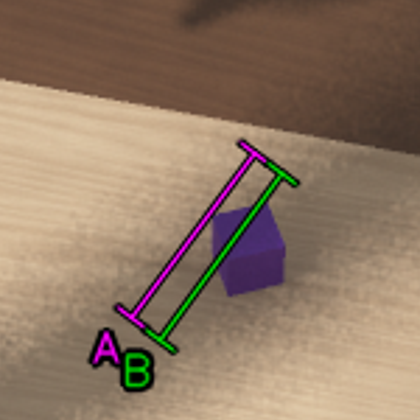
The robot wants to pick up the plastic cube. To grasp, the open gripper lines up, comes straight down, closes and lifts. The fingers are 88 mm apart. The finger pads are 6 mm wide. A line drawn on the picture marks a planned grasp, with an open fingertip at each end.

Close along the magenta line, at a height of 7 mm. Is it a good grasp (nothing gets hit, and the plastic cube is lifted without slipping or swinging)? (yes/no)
no
